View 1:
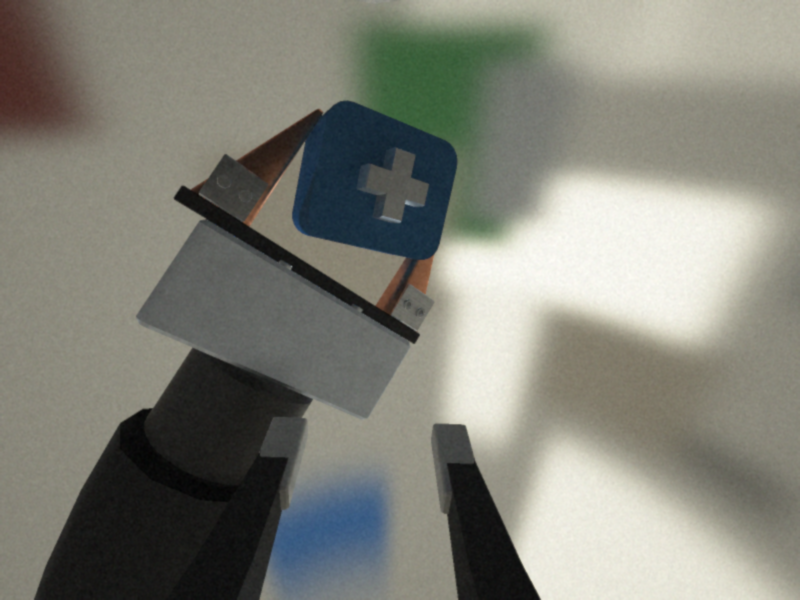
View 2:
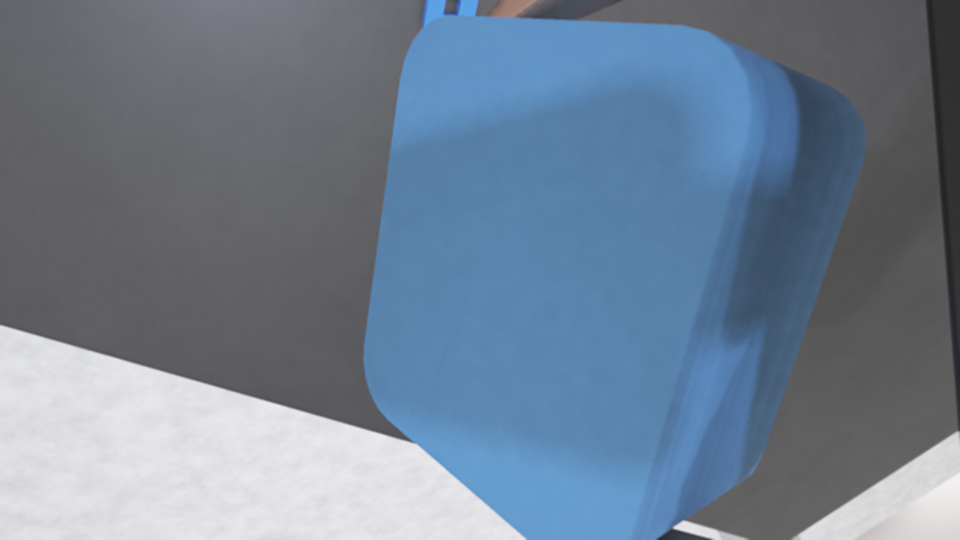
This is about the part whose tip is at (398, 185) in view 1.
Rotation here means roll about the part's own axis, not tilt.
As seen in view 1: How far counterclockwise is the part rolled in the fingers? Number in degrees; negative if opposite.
+21
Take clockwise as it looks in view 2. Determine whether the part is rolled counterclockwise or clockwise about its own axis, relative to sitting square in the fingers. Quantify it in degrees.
21 deg clockwise
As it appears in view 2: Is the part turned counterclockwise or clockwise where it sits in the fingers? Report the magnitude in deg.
21 deg clockwise
